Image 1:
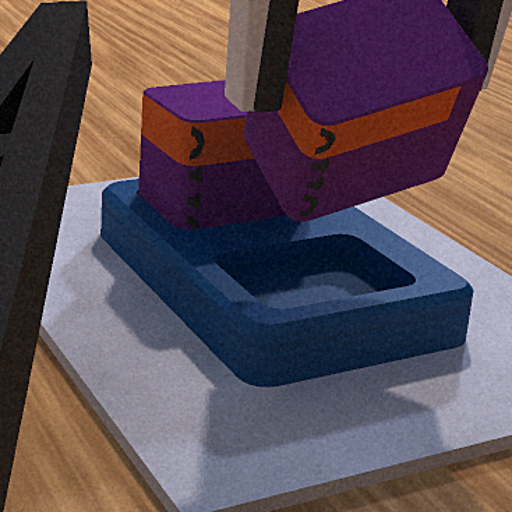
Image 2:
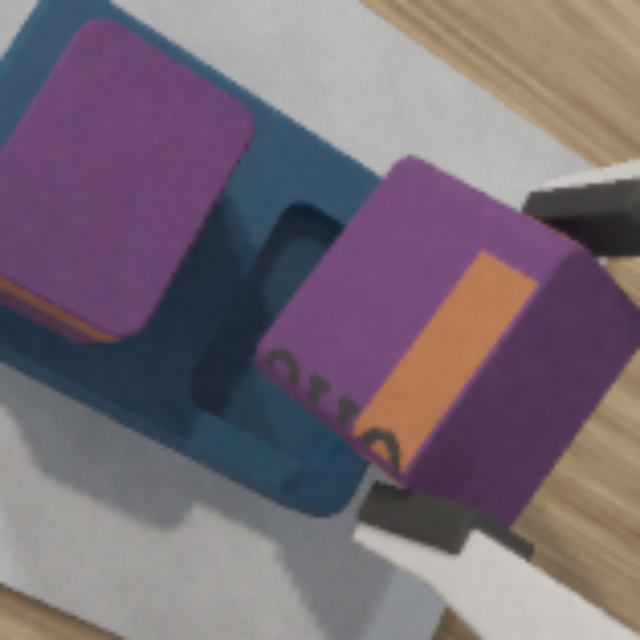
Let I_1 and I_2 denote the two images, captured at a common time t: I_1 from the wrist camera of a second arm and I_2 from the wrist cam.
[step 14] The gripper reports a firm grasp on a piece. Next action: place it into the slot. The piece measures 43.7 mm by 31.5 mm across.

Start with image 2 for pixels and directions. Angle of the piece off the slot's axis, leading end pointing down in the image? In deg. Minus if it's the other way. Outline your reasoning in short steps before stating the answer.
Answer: Leading end at (377, 293)
30 mm back along its center line: (493, 371)
If it were straight, that would be at (449, 280)
The difference has a component of 98.4 px down in the image
At about 6.55 px/mm, that's 98.4 / 6.55 = 15.0 mm
Its back end leans asin(15.0 / 30) = 30° that way, so its leading end points up in the image
So: -30

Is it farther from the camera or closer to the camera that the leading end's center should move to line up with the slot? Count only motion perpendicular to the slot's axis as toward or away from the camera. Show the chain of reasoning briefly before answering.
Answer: Image 2: leading end at (377, 293), slot at (309, 333)
Image 1: leading end at (343, 151), slot at (313, 268)
Let g be the gap along the axis, d the offset away from image 2's camera, and s the offset downward in image 2
s ≈ -5.4 mm
In image 2 it looks 12.1 mm out along the axis: 0.31 g + 0.95 d + 0.04 s = 12.1
In image 1 it looks 29.9 mm out along the axis: 0.9 g - 0.13 d - 0.41 s = 29.9
Solving: g = 31.2 mm, d = 2.8 mm
So: Closer

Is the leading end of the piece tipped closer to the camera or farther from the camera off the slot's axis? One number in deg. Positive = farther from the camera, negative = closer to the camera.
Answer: -17

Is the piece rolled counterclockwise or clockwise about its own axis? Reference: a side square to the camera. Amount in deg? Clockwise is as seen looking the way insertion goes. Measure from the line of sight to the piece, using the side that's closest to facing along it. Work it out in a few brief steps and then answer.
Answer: Across its leading end, its midline runs from (302, 394) to (450, 194)
Square to the camera, that would run from (307, 396) to (446, 191)
So it's rolled about 4° clockwise
So: 4° clockwise

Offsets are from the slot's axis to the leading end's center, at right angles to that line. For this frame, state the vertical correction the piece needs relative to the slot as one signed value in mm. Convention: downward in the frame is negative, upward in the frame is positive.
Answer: -5.4 mm
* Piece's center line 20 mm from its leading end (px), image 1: (357, 102)
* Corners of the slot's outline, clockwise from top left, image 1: (206, 255), (350, 231), (424, 282), (270, 311)
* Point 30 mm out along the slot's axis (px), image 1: (324, 159)
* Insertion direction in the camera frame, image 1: [-0.03, 0.94, 0.34]
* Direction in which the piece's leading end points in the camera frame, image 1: [0.01, 0.59, 0.81]
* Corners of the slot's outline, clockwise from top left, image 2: (292, 192), (427, 276), (327, 475), (179, 397)
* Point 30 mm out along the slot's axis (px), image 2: (364, 327)
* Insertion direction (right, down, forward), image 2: [-0.44, 0.06, 0.90]
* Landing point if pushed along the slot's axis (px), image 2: (319, 304)
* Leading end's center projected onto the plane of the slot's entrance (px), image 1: (331, 263)

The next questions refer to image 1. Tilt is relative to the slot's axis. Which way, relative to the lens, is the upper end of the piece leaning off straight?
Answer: Toward the lens

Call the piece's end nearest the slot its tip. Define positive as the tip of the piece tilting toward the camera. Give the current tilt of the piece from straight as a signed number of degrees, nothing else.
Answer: -34
